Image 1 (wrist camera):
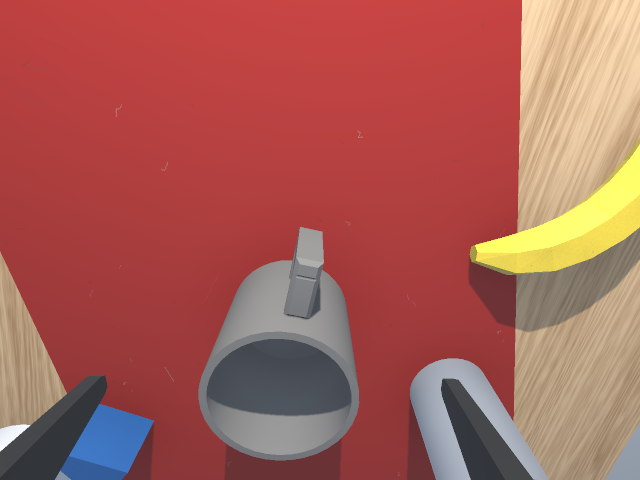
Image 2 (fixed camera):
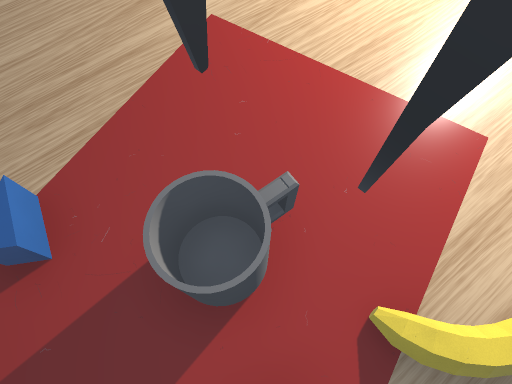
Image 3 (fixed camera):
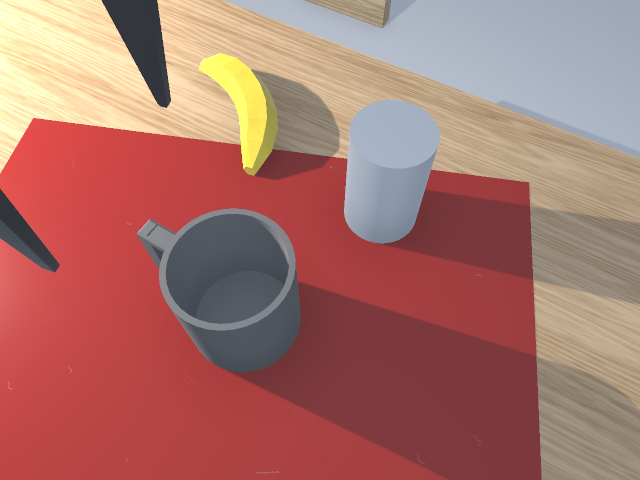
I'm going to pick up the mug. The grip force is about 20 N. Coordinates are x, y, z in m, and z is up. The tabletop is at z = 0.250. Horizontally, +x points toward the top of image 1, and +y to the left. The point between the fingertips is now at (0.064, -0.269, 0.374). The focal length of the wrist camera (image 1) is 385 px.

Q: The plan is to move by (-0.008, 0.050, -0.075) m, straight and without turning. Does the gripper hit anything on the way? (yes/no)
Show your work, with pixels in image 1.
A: Path of the gripper's tip: (275, 382) to (185, 287)
Height above the table: 0.124 m to 0.049 m
After 0.073 m, a finger hits the mug at (311, 296).
Answer: yes
